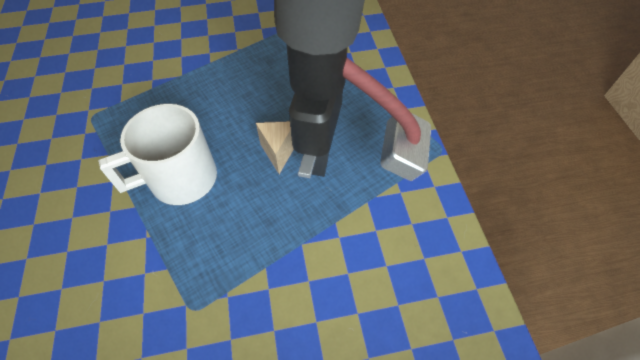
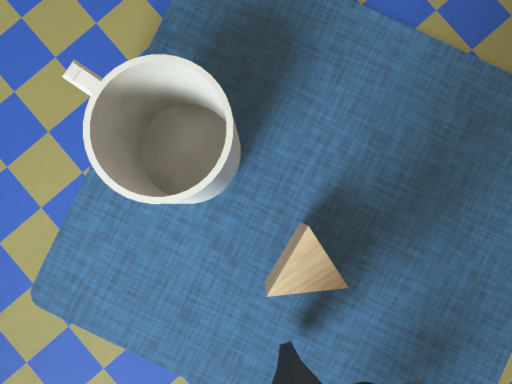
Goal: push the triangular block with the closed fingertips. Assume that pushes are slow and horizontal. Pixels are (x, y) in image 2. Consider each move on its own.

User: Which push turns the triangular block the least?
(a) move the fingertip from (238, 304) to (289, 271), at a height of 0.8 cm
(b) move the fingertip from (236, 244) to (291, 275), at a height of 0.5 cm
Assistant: (a)
